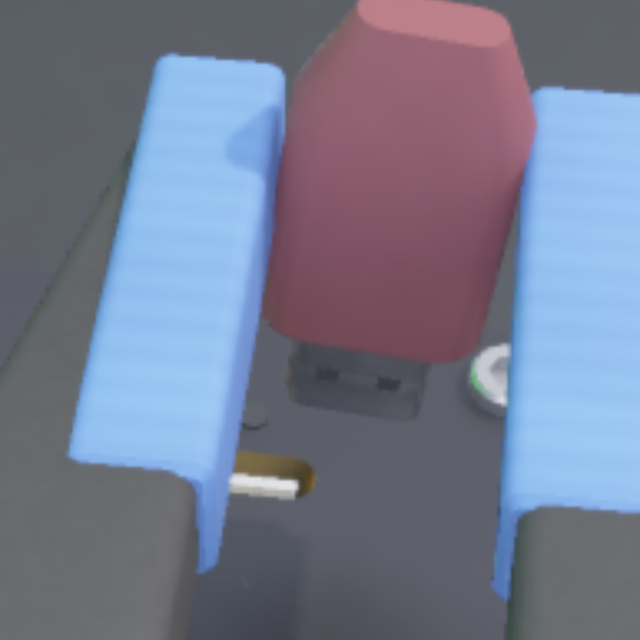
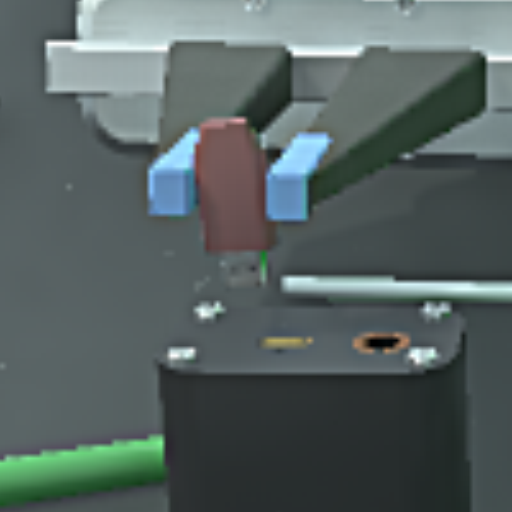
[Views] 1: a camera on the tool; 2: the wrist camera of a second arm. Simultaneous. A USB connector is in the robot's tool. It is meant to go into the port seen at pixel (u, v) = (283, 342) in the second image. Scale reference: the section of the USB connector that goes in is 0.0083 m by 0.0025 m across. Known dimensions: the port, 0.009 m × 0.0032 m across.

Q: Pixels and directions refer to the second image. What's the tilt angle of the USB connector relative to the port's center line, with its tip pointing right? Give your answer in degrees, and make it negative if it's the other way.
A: 4
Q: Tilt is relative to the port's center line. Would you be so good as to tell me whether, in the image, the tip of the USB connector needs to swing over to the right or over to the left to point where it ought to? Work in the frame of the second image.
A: It needs to swing 4° over to the left.
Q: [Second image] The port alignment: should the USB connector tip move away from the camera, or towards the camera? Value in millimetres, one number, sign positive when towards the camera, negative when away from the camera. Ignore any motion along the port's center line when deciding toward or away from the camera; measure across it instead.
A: 2.8
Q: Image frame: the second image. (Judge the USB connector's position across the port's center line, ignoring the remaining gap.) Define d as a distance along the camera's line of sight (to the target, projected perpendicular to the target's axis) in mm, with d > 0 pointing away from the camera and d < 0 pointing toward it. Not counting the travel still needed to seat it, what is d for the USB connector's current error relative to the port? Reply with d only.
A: 2.8
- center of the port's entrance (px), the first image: (244, 472)
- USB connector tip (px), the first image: (351, 399)
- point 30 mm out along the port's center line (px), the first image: (266, 134)
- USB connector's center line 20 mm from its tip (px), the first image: (403, 161)
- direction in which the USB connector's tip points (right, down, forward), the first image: [-0.16, 0.74, 0.65]
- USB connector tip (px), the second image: (247, 285)
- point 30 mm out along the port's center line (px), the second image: (273, 180)
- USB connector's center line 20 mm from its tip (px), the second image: (231, 178)
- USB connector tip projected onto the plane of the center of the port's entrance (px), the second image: (251, 339)
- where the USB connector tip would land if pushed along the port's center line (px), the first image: (340, 503)
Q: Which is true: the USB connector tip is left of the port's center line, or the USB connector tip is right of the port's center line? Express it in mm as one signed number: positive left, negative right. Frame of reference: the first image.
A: -6.2
